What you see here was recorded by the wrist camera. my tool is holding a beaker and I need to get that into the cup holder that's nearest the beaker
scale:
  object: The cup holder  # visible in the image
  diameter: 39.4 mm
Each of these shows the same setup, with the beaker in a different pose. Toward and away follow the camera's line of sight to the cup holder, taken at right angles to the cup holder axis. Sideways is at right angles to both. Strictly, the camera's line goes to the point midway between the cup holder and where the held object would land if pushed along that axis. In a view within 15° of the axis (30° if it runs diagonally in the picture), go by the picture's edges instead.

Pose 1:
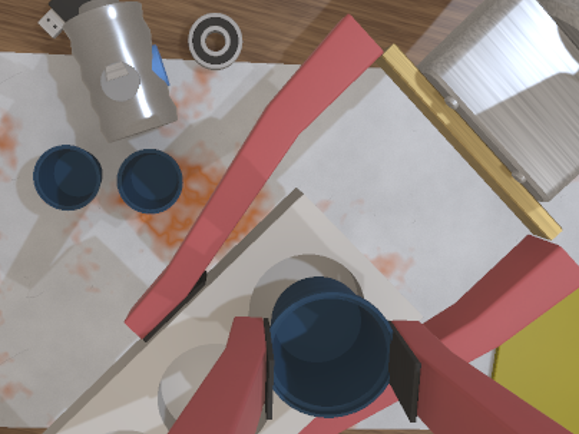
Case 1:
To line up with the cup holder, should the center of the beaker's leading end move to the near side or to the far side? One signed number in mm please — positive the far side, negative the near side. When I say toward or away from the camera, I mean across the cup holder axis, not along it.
-4.1
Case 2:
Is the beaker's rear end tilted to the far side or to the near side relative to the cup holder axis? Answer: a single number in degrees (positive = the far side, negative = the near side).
2
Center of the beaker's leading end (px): (317, 320)
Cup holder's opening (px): (307, 311)
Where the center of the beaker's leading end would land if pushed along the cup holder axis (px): (316, 319)
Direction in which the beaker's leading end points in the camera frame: [0.00, -0.18, 0.98]

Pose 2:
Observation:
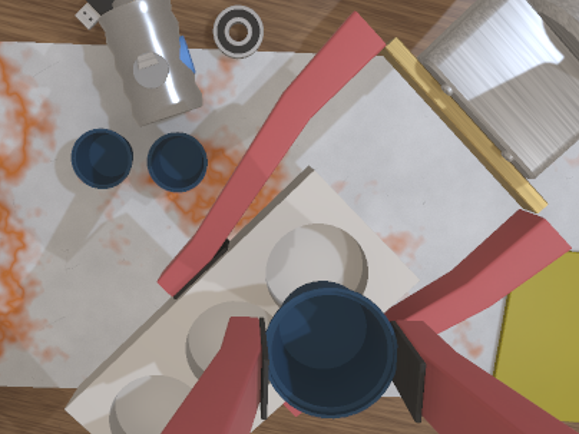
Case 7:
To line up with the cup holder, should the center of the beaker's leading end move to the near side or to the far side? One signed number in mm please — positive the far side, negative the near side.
-8.8
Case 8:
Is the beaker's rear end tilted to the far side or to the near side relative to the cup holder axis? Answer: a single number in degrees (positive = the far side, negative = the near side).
-5
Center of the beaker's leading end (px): (322, 326)
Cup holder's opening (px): (316, 273)
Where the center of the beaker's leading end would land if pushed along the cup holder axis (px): (312, 299)
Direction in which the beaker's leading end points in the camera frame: [0.06, -0.09, 0.99]
